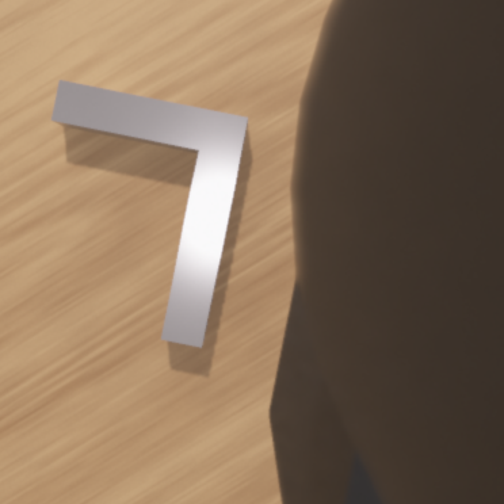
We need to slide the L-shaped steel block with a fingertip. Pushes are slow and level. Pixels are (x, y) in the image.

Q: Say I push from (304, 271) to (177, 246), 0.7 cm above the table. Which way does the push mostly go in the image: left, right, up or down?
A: left

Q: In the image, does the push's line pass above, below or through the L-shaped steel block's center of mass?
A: Below it

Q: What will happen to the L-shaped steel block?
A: It slides, and turns clockwise by about 15° (seen from above).
